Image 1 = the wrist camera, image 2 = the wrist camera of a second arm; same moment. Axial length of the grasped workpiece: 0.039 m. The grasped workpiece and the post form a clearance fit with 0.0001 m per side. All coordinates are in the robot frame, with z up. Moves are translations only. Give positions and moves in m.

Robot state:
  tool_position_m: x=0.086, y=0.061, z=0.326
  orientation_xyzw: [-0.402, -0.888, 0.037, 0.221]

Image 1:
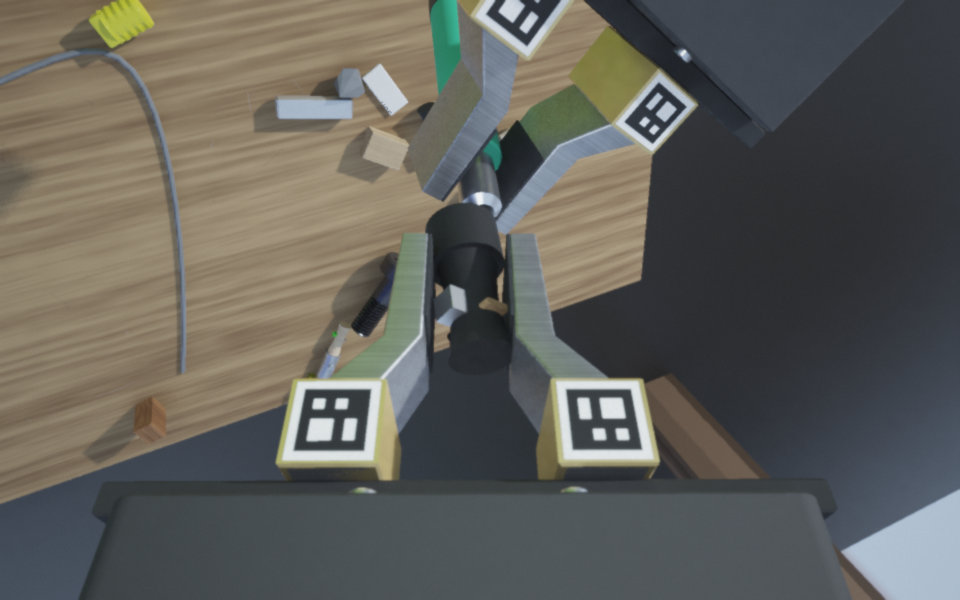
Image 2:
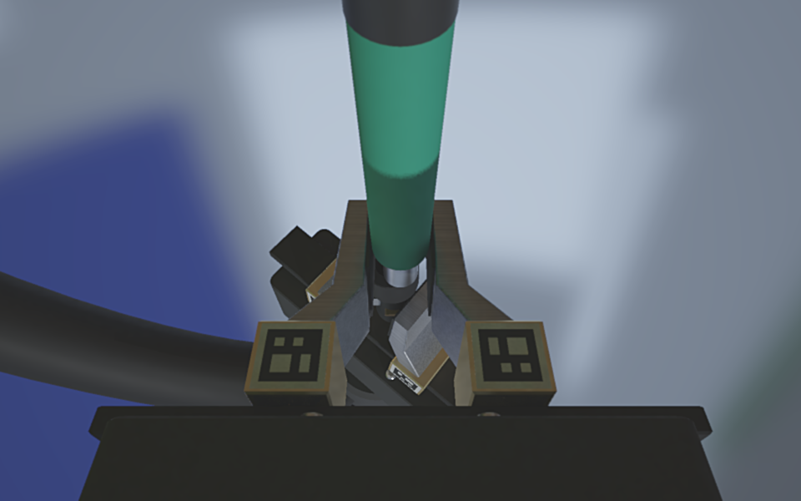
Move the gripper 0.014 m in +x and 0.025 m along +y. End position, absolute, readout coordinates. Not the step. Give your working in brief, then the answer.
Now at x=0.086, y=0.061, z=0.326
Move by x=0.014, y=0.025, z=0.000
x: 0.086 + 0.014 = 0.100
y: 0.061 + 0.025 = 0.086
z: 0.326 + 0.000 = 0.326
So: x=0.100, y=0.086, z=0.326
